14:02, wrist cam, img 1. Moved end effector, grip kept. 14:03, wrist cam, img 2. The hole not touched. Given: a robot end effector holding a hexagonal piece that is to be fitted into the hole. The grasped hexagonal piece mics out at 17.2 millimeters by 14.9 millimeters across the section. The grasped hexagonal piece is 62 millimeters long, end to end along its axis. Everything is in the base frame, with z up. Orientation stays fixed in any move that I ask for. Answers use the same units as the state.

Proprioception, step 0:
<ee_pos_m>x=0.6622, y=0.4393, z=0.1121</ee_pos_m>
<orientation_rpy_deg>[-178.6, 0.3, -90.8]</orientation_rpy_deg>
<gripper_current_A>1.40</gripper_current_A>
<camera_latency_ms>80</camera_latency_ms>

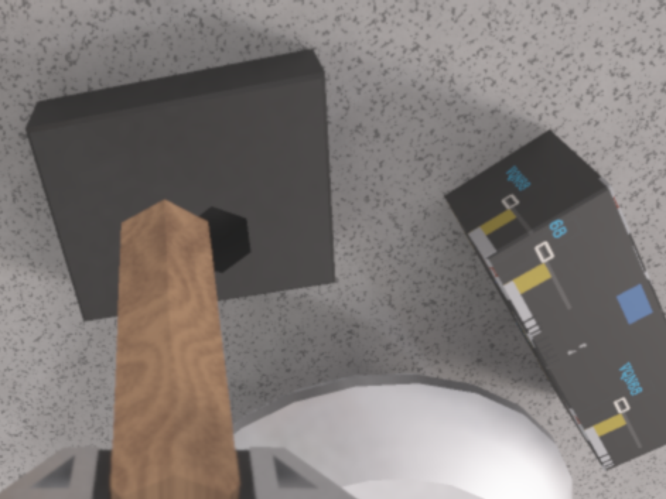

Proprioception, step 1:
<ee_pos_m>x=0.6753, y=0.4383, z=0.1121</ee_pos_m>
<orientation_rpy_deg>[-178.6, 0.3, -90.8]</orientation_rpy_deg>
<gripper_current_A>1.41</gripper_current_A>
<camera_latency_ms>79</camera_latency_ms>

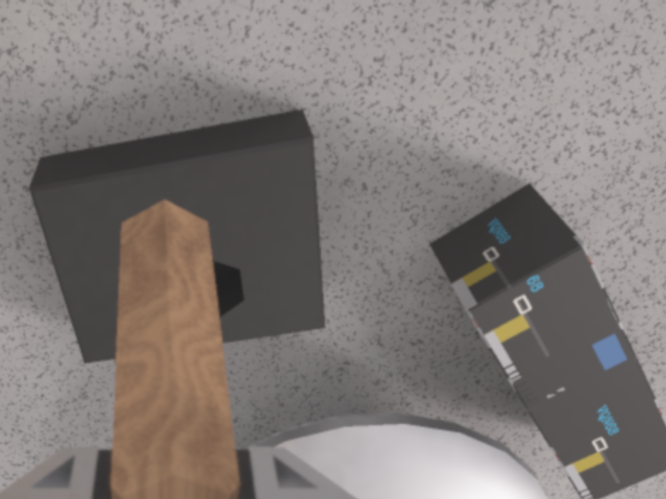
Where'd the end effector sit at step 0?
x=0.6622, y=0.4393, z=0.1121
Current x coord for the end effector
0.6753
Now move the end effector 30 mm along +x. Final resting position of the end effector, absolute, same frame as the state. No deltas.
x=0.7053, y=0.4383, z=0.1121
